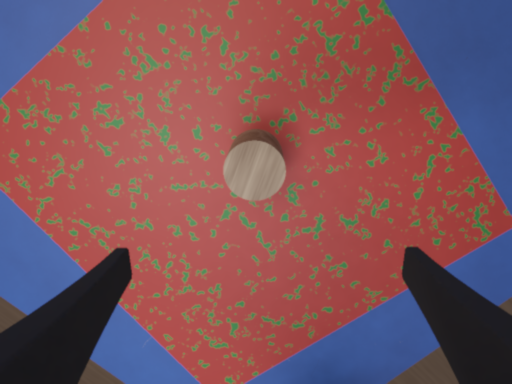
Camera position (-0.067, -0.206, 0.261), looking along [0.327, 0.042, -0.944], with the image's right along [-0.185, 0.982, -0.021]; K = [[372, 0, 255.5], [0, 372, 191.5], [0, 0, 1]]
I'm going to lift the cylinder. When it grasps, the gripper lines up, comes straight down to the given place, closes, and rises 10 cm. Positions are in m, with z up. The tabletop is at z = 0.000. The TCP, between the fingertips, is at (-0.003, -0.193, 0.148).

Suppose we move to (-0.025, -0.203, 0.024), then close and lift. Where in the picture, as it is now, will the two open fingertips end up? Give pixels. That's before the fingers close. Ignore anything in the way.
(183, 132) and (330, 130)

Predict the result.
A finger catches its edge, and pushes it aside.
